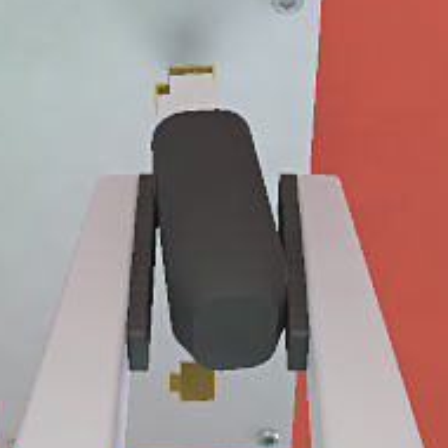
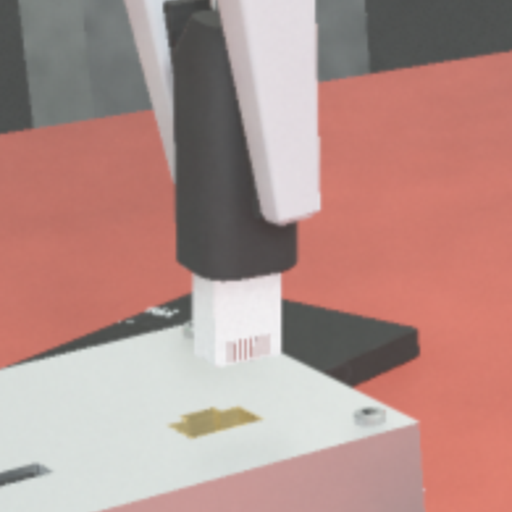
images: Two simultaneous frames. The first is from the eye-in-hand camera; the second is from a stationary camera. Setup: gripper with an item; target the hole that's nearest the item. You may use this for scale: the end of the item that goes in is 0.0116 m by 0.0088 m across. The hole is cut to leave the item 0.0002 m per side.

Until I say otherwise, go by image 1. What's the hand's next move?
Swing the item's rear end 4.1 degrees to the left and 2.9 degrees away from the viewer, pivoting on its tip. Shift the item 5.0 mm away from the viewer. Then push it straight in.
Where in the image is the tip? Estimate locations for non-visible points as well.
[191, 106]
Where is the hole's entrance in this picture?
[191, 98]
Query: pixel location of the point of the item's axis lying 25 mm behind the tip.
[208, 197]
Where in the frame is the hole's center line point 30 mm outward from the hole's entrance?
[197, 210]
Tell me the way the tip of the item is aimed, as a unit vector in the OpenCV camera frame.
[-0.12, -0.60, 0.79]
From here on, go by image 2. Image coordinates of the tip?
[237, 355]
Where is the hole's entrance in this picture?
[215, 422]
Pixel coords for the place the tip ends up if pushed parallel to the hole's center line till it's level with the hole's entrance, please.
[243, 414]
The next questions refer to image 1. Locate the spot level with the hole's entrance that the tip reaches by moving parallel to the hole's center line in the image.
[189, 72]
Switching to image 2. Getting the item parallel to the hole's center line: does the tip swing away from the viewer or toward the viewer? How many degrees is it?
Toward, 2.2 degrees
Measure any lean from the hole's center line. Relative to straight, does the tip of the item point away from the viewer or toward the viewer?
away
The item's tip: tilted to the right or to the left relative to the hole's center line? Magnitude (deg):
Left, 4.5 degrees
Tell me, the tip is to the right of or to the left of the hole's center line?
Right
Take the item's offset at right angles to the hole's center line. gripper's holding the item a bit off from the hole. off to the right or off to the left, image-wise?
to the right
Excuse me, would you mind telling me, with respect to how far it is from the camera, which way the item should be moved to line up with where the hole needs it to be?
Nearer the camera
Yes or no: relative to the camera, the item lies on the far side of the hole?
Yes
